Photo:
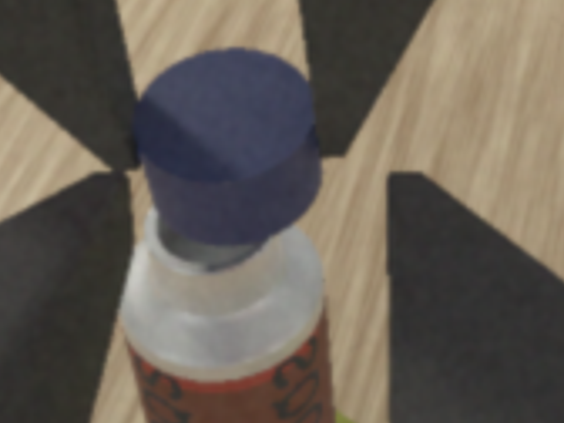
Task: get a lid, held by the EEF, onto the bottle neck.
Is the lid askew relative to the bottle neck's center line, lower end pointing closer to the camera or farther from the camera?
farther

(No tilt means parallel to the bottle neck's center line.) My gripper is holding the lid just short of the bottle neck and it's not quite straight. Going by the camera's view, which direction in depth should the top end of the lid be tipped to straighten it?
Away from the camera

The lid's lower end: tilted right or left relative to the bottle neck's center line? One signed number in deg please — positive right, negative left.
+2

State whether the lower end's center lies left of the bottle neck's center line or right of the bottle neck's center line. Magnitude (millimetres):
right, 5.2 mm

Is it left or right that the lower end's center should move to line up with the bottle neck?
left
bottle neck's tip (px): [210, 221]
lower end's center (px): [236, 177]
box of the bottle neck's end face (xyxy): [146, 174, 275, 272]
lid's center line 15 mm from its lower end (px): [224, 113]
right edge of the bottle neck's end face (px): [274, 210]
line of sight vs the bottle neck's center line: 42 deg
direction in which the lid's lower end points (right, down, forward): [0.05, 0.69, 0.72]
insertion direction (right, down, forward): [0.02, 0.73, 0.68]
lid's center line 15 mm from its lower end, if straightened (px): [227, 109]
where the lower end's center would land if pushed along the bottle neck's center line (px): [242, 217]
